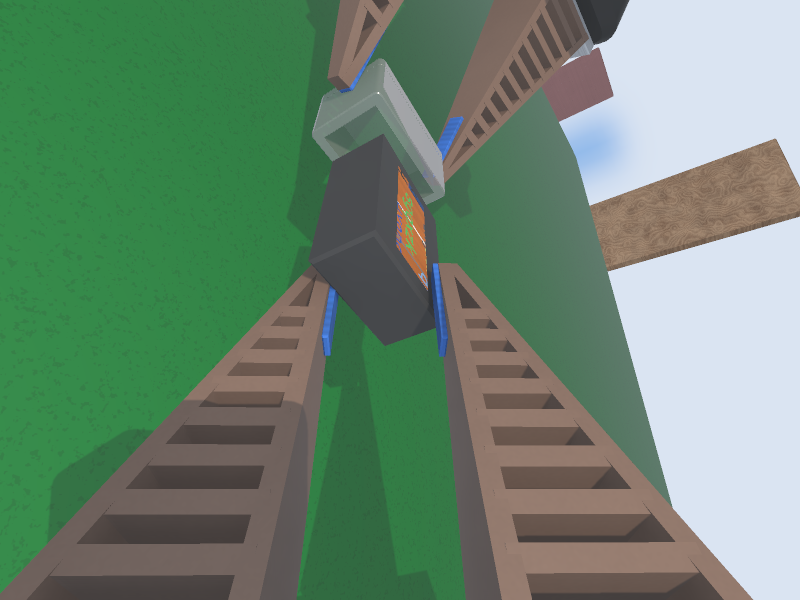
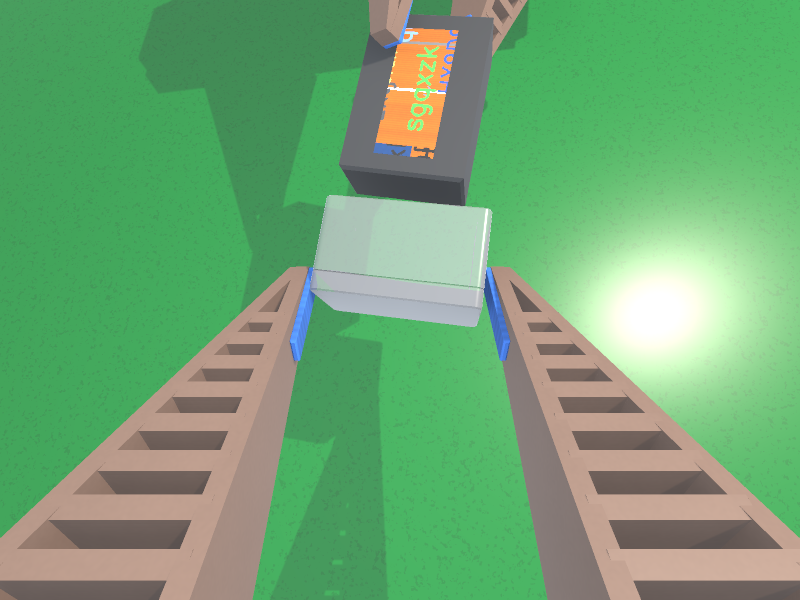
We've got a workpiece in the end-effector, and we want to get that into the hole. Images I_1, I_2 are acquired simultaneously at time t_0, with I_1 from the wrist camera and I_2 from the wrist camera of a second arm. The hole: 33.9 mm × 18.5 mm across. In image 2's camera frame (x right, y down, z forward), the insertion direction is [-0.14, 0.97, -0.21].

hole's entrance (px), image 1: (381, 166)
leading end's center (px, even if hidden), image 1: (386, 190)
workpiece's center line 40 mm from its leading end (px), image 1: (381, 278)
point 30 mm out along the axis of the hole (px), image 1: (376, 228)
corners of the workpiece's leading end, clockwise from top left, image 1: (337, 160), (382, 136), (431, 218), (390, 237)
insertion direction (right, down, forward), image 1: [0.02, -0.75, 0.66]
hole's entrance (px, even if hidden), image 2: (411, 221)
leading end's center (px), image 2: (404, 188)
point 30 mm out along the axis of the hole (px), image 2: (426, 120)
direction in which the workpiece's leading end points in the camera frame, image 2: [-0.20, 0.97, -0.16]
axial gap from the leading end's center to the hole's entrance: 9.0 mm
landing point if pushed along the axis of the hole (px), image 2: (399, 219)
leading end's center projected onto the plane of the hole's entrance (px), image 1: (387, 174)
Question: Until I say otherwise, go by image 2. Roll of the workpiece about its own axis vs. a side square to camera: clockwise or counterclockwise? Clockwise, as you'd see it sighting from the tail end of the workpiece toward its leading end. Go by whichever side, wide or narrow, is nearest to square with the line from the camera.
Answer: clockwise
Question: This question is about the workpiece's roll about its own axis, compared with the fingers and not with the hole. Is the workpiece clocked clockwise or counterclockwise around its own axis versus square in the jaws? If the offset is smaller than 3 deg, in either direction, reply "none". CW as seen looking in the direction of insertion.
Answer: counterclockwise
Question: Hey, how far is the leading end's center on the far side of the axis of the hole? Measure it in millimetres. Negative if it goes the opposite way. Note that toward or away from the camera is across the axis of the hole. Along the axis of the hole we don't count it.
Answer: 0.4
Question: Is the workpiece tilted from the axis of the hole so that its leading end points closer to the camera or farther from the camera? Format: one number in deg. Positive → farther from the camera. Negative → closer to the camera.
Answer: 3.2
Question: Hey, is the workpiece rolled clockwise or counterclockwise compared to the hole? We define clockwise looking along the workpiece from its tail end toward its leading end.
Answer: clockwise
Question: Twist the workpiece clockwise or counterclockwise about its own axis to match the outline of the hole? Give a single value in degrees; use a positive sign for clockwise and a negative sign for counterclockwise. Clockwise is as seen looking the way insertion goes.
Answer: -2.7
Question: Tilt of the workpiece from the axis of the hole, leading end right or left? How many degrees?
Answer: left, 3.0 deg
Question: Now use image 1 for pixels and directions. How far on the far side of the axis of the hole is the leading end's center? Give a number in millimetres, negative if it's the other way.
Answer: 2.5
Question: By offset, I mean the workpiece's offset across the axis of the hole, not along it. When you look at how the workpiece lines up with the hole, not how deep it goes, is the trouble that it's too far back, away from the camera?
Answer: Yes
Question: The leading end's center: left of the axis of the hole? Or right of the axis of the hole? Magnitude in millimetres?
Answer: right, 2.1 mm
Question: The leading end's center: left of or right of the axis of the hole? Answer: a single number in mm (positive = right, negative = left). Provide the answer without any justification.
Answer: 2.1
